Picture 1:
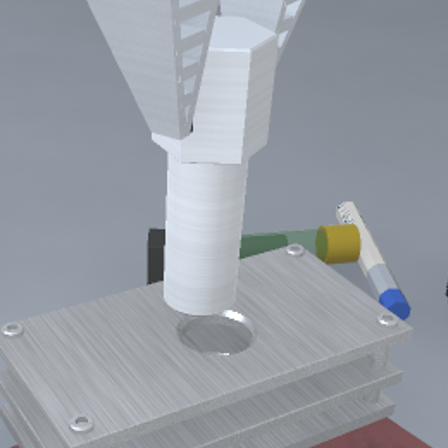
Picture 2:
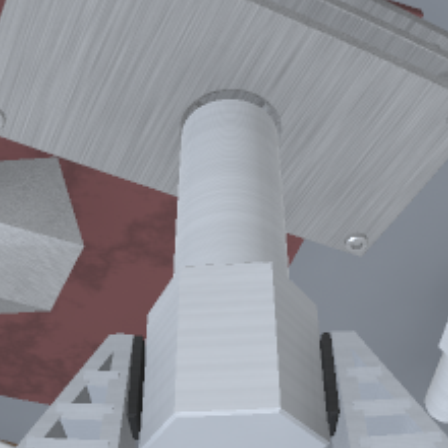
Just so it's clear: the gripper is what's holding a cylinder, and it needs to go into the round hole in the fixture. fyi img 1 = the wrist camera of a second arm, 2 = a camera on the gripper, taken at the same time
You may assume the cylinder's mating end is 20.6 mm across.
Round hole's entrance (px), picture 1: (216,331)
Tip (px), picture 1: (198,301)
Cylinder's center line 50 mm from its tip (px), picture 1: (209,133)
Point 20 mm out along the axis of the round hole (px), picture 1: (220,271)
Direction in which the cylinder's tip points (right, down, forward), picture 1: [-0.04, 0.77, 0.64]
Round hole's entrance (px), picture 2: (230,130)
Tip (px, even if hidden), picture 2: (229,130)
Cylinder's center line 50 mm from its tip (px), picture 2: (231,320)
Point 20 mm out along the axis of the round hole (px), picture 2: (231,189)
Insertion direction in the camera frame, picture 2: [-0.02, -0.66, 0.75]
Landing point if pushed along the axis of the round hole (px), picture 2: (229,108)
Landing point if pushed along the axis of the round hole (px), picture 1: (197,324)
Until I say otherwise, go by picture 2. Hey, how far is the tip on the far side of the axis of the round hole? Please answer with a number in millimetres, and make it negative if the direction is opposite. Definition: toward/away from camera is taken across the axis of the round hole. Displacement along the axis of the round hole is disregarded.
-6
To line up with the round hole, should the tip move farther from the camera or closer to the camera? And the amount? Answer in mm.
Farther, 6 mm
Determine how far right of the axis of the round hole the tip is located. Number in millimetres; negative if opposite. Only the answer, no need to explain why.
0
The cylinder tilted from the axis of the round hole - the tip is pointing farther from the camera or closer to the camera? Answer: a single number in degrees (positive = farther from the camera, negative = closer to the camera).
-1.0
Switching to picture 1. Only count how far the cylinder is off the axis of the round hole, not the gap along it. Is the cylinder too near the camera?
No
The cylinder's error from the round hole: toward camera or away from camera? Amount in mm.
Away from camera, 3 mm.
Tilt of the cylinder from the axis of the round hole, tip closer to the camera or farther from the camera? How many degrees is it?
Farther, 0.5°
